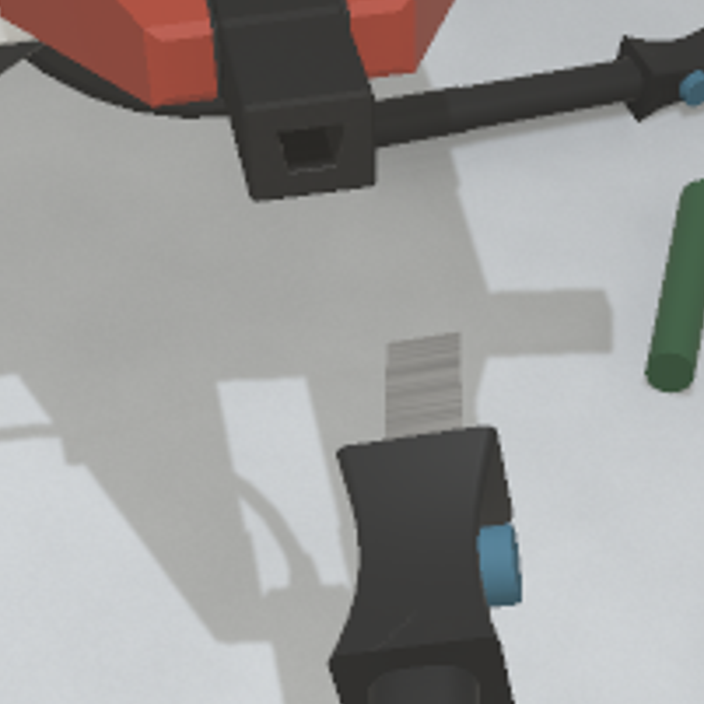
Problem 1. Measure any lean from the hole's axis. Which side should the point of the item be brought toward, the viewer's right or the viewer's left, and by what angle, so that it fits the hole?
The viewer's left, 13°
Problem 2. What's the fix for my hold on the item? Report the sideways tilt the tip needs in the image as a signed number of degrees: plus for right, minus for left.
-13°
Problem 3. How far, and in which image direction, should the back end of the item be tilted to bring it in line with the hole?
13° to the right
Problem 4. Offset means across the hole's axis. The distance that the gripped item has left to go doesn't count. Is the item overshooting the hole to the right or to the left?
right
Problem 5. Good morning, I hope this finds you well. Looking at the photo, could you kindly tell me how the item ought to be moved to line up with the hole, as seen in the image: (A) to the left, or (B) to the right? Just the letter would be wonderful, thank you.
A
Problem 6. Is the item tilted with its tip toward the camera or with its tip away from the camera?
It's tilted 5° with its tip toward the camera.
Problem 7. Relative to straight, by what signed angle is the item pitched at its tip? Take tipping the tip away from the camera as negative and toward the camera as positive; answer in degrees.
+5°
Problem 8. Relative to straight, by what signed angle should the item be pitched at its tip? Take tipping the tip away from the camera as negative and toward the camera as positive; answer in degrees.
-5°
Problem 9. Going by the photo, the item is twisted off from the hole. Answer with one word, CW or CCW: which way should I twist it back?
CW
